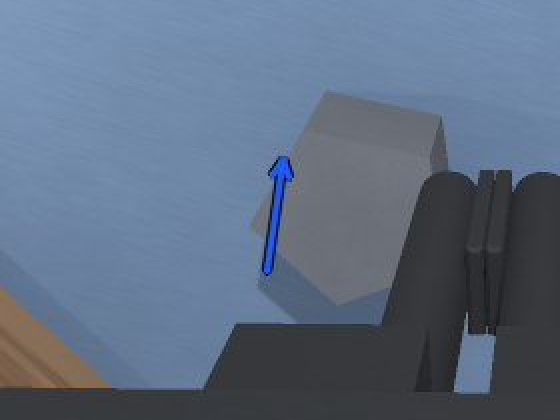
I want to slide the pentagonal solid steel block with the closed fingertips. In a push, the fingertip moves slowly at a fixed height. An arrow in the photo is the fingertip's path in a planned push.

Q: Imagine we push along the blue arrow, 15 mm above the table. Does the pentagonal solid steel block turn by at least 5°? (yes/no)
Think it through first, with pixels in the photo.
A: The push goes from [266, 271] to [283, 159].
In the photo, it goes mostly up.
The center of mass is at [362, 195].
The push's line passes left of the center of mass.
Pushing up, left of the center of mass, turns it clockwise.
Answer: yes
